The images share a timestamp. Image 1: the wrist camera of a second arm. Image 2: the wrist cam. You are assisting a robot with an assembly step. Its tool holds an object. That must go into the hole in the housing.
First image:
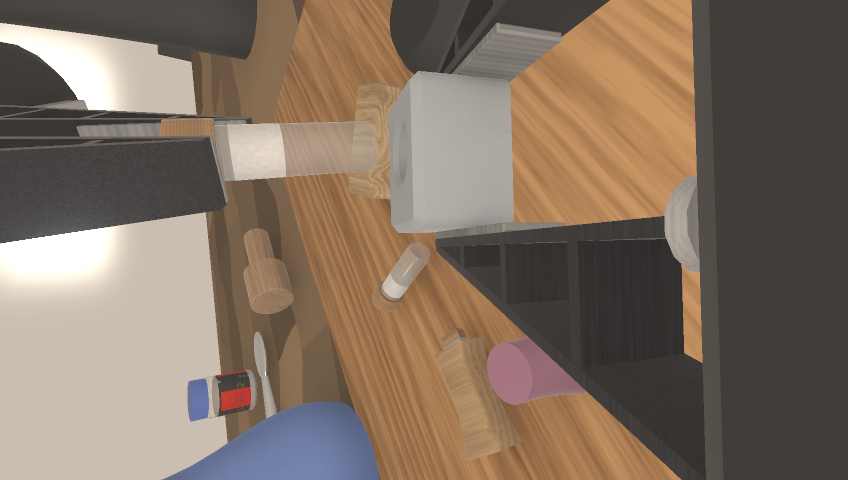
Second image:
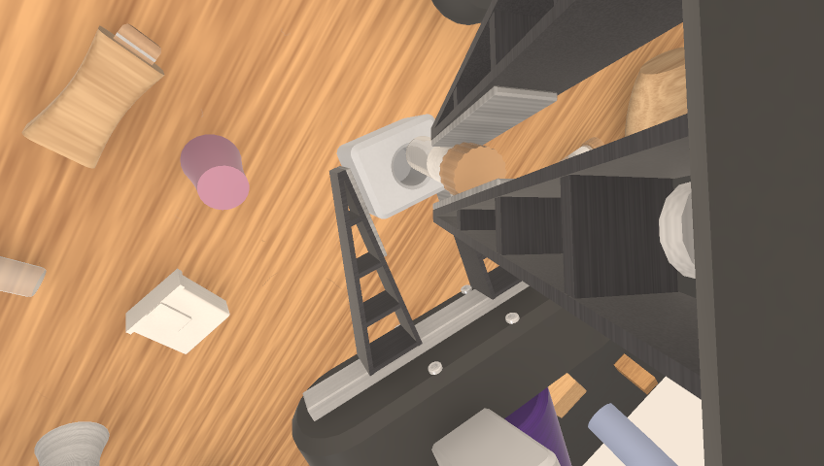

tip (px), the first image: [371, 146]
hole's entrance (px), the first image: [399, 151]
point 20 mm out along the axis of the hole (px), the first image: [295, 147]
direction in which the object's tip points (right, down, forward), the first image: [0.92, -0.13, 0.36]
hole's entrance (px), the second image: [413, 166]
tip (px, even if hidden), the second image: [421, 153]
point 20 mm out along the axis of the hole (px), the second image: [444, 168]
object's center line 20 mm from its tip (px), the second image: [449, 164]
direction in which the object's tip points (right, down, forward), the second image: [-0.33, -0.32, 0.89]
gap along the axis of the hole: 0.0050 m
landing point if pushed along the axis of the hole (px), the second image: [414, 153]
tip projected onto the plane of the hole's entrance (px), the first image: [396, 147]
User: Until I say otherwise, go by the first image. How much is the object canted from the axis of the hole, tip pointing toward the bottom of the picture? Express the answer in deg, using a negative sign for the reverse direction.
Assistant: -5
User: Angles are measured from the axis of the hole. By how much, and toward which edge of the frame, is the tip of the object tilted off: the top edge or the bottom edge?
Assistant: 5° toward the top edge
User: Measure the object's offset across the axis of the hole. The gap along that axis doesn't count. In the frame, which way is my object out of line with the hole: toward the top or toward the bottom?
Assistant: top
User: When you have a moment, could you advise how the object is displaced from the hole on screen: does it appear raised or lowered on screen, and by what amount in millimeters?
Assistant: Raised, 0.9 mm
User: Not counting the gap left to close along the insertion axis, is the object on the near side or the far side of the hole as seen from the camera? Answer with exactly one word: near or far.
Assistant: far
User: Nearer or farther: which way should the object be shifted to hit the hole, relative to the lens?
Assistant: Nearer
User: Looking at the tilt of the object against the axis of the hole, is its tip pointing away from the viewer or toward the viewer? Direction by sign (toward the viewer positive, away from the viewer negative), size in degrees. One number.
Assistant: -6
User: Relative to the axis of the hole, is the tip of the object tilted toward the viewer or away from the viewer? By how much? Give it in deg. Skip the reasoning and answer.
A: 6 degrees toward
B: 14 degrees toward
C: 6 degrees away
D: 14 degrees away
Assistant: C
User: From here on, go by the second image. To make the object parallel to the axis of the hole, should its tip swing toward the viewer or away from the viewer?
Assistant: toward
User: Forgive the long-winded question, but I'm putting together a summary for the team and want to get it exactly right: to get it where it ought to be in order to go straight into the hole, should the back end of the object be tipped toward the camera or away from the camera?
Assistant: Away
